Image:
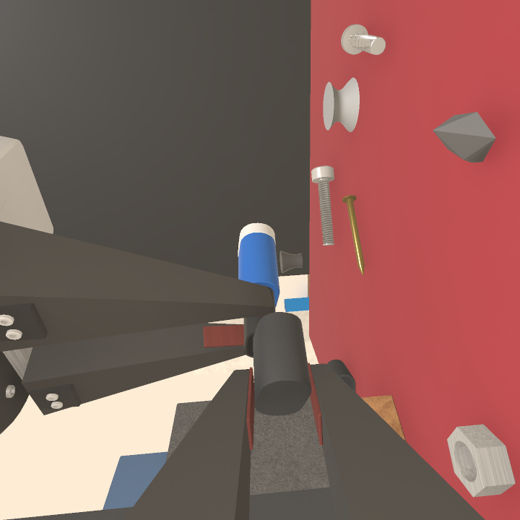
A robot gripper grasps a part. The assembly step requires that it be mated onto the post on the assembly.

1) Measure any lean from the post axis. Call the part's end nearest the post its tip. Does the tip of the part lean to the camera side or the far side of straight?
It leans to the far side, by 2°.
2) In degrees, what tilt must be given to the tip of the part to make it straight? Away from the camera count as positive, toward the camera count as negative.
-2°
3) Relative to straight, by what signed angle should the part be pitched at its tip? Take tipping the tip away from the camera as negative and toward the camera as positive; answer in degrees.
+2°
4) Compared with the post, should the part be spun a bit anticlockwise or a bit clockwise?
anticlockwise
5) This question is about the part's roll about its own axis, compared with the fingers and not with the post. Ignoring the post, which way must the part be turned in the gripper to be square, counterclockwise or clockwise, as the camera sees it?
It must be turned counterclockwise in the gripper.
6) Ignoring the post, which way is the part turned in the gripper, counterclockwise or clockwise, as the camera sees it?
It's turned clockwise in the gripper.
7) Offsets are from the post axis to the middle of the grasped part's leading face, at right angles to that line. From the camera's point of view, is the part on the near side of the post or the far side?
The near side.
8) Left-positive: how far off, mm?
-7 mm
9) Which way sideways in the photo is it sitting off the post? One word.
right
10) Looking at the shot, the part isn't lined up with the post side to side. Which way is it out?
Right
